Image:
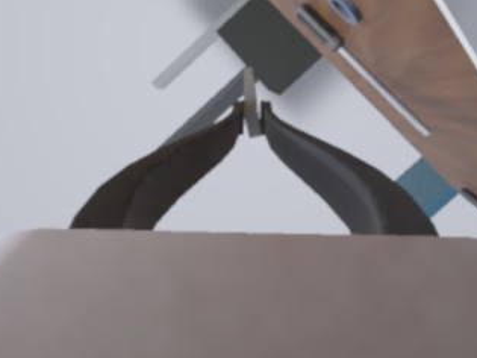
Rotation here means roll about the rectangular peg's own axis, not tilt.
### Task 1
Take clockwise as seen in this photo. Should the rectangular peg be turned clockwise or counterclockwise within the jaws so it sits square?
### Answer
clockwise
